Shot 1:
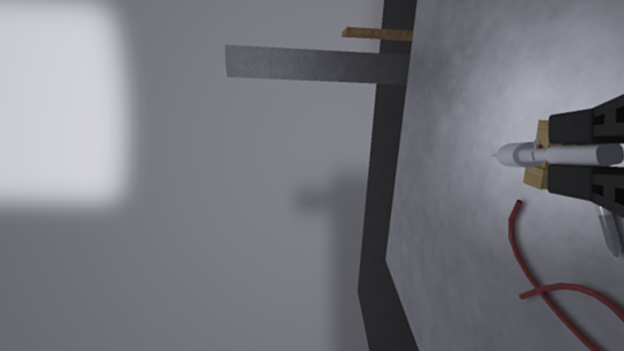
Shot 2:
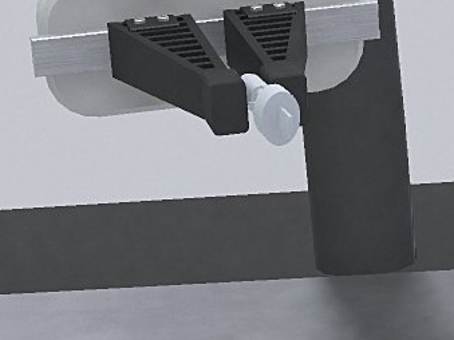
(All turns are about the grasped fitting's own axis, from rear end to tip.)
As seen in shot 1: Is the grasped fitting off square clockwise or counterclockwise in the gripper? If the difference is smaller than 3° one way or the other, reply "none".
counterclockwise
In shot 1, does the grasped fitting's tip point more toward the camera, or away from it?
away
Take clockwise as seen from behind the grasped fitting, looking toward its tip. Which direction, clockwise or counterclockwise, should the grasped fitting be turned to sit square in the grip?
clockwise
